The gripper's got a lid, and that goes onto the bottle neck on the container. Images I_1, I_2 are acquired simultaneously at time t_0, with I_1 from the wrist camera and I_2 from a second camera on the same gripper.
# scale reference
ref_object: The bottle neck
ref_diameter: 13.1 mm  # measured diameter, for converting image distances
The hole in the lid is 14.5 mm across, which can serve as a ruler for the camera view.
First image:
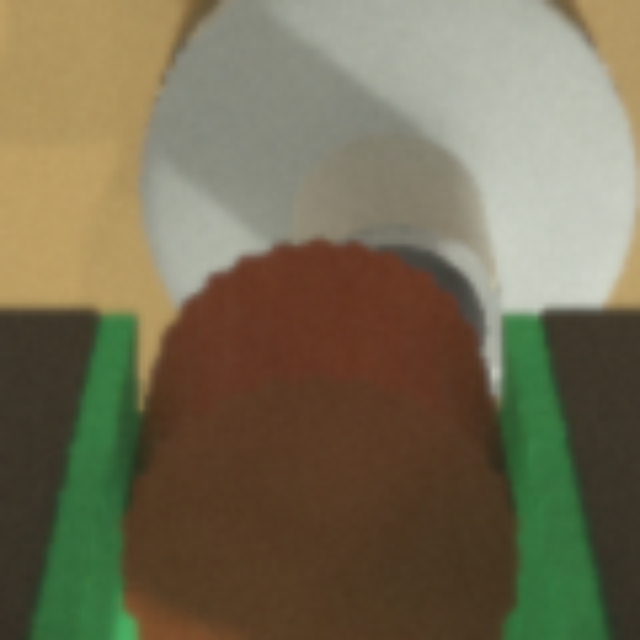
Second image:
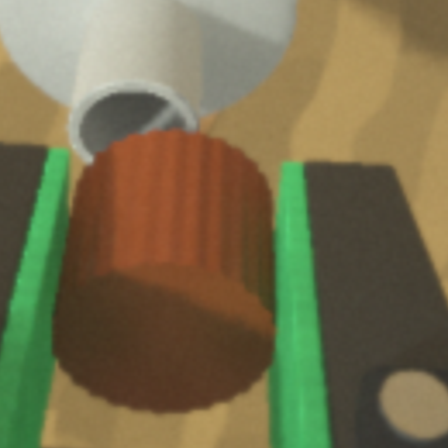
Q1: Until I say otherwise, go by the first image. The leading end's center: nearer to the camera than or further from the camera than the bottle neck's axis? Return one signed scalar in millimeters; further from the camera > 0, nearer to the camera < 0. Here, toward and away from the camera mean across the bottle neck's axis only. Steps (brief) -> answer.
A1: The first image: leading end at (320,398), bottle neck at (395,330)
The second image: leading end at (173,203), bottle neck at (133,132)
Let g be the gap along the axis, d the offset away from the first image's camera, and s the offset to the right in the first image
s ≈ -4.3 mm
In the first image it looks 3.3 mm out along the axis: 0.48 g + 0.87 d + 0.04 s = 3.3
In the second image it looks 5.9 mm out along the axis: 0.7 g - 0.71 d + 0.04 s = 5.9
Solving: g = 8.2 mm, d = -0.5 mm
Final answer: -0.5

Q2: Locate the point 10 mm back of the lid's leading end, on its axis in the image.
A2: (320,513)

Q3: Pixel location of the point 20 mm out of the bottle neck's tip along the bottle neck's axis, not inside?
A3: (407,551)

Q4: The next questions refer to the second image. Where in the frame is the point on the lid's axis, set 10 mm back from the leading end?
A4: (166,301)

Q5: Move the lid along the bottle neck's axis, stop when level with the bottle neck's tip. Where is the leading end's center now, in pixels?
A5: (176,137)

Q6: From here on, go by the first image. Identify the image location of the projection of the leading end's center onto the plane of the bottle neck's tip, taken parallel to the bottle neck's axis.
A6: (322,322)
